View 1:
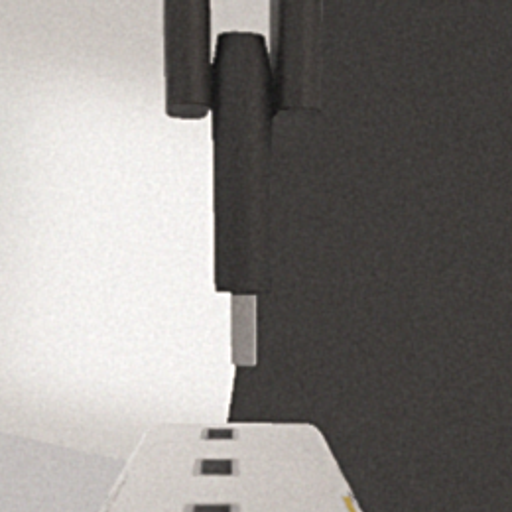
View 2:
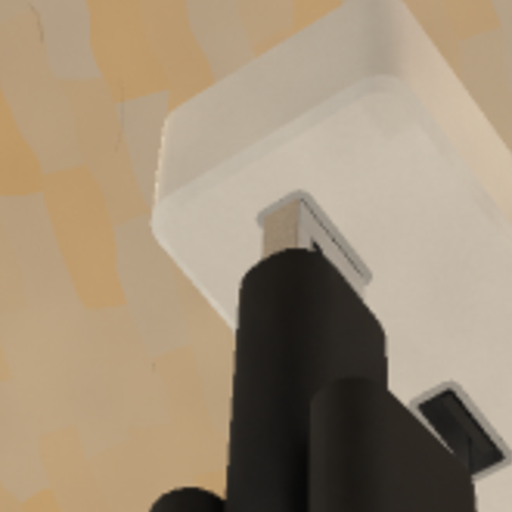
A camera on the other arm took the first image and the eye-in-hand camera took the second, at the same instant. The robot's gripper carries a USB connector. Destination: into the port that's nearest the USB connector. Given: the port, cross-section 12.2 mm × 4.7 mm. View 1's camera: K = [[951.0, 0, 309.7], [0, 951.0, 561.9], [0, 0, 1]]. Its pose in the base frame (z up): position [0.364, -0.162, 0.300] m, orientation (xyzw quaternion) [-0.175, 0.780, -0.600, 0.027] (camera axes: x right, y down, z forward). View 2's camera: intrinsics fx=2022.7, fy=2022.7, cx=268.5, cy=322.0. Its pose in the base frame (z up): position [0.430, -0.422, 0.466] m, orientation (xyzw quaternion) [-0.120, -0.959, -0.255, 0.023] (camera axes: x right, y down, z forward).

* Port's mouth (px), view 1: (220, 434)
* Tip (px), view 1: (242, 362)
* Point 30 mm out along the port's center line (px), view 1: (218, 256)
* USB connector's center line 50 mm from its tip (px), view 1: (241, 54)
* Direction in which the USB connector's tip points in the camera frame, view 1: [-0.02, 0.96, 0.29]
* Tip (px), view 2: (314, 248)
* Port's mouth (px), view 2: (314, 248)
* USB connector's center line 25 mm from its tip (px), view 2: (312, 393)
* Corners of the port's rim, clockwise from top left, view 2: (264, 218), (300, 197), (364, 277), (328, 297)
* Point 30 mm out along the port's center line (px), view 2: (314, 412)
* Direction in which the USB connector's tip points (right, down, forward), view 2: [0.02, -0.56, 0.83]
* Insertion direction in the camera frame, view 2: [0.02, -0.56, 0.83]
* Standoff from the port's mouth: 12.0 mm
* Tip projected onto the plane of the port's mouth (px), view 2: (314, 189)
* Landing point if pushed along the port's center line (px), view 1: (242, 428)
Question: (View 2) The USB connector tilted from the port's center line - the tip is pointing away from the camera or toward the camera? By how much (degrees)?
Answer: Away, 0.1 degrees
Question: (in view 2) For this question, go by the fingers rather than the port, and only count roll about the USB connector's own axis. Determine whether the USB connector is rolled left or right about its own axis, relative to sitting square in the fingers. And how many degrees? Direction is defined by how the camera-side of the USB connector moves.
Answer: Right, 5.7 degrees
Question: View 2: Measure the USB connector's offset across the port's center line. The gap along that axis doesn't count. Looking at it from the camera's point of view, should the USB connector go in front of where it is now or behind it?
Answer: behind
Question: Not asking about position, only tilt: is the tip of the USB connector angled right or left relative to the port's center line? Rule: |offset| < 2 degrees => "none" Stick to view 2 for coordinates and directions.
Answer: none
